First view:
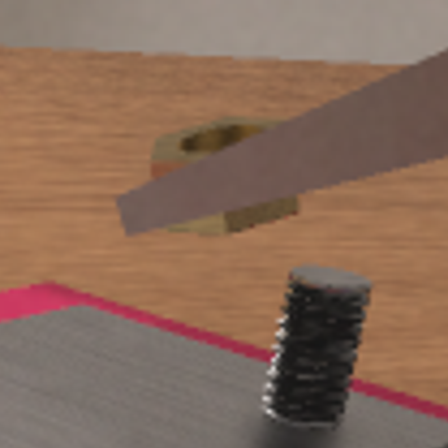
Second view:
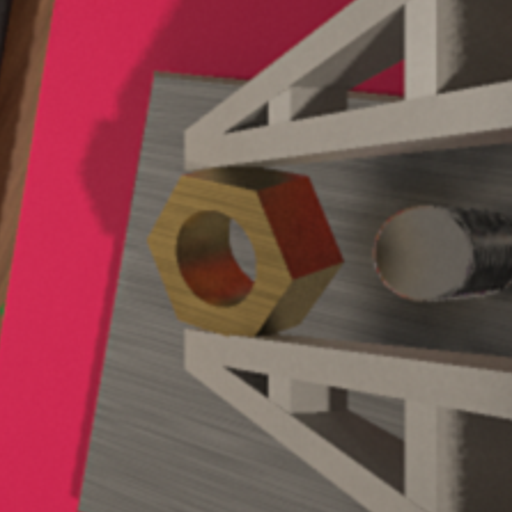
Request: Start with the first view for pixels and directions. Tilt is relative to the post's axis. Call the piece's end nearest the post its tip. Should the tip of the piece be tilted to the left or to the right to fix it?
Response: The tip should be tilted to the left.
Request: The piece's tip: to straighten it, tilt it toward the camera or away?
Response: Toward, by 8.5°.
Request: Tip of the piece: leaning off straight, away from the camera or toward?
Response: Away
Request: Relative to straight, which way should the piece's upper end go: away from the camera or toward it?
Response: Its upper end should go away from the camera.
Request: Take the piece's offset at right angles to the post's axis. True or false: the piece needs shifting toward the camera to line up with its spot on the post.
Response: True
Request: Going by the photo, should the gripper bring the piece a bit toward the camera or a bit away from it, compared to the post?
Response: A bit toward the camera, 5.2 mm.
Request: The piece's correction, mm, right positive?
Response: 12.8 mm
